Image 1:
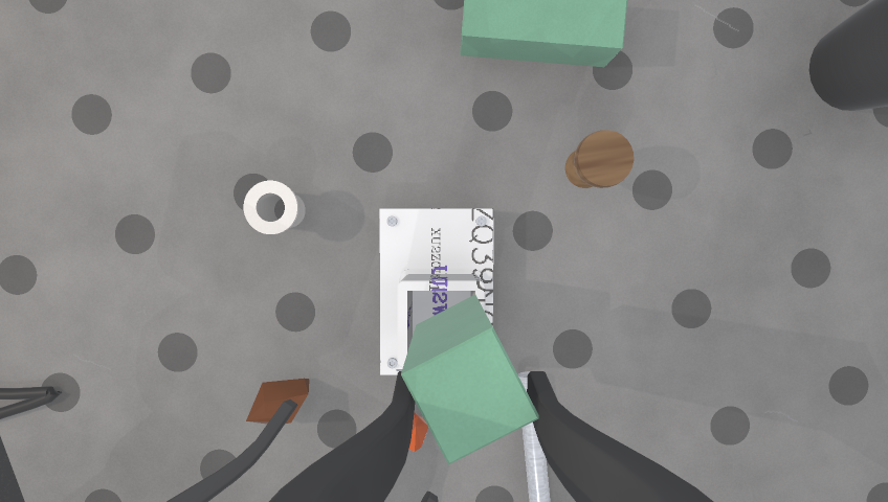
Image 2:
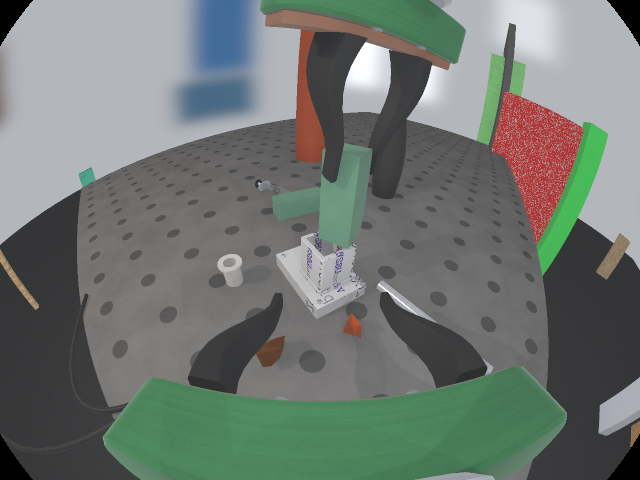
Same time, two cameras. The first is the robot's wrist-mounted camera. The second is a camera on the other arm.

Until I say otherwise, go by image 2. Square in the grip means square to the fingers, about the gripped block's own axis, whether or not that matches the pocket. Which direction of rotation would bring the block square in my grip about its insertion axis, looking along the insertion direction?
Clockwise
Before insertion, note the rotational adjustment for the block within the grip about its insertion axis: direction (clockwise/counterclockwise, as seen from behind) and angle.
Clockwise, 27°
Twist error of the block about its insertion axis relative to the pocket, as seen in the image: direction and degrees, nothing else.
counterclockwise 27°
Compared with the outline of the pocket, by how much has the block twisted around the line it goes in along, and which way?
Anticlockwise, 27°.
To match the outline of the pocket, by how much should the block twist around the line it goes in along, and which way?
Clockwise, 27°.
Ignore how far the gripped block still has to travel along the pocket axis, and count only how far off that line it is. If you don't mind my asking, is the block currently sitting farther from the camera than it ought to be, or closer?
farther
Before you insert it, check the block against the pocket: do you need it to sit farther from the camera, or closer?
Closer
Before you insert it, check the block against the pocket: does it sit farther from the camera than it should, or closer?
Farther
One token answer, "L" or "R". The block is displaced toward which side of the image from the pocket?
R
